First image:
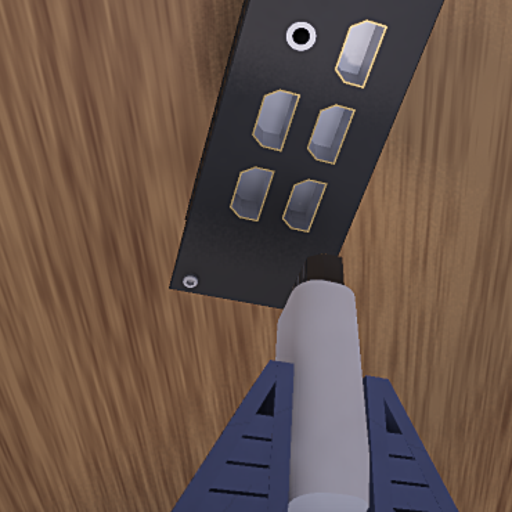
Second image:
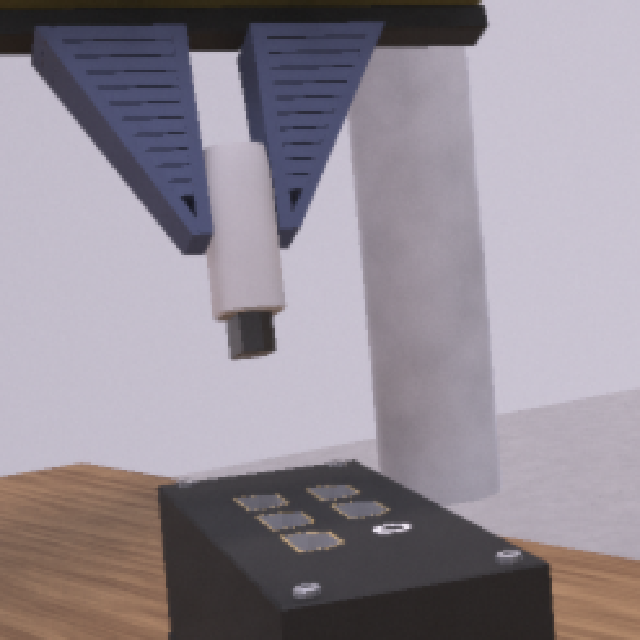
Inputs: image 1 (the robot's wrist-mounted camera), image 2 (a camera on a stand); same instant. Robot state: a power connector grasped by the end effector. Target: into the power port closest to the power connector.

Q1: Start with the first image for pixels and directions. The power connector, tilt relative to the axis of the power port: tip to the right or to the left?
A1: right
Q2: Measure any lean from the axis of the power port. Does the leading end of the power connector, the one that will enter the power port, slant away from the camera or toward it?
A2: toward
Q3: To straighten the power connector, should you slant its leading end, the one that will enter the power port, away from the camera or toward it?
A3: away
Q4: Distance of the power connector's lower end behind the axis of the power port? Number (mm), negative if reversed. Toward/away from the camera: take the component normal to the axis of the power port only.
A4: -3.4
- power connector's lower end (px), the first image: (314, 275)
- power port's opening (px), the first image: (302, 205)
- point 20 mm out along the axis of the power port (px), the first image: (307, 252)
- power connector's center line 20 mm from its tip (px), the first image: (316, 364)
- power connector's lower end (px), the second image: (254, 354)
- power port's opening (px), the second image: (262, 502)
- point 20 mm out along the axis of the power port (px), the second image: (254, 409)
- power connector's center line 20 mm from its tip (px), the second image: (243, 260)
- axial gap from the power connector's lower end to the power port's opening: 31.8 mm
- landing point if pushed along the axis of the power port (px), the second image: (267, 504)
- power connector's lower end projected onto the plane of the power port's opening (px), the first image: (305, 194)
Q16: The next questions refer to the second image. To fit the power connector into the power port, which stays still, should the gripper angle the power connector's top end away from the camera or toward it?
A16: Angle the top end 10.3 degrees toward the camera.
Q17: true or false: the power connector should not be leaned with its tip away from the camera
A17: false
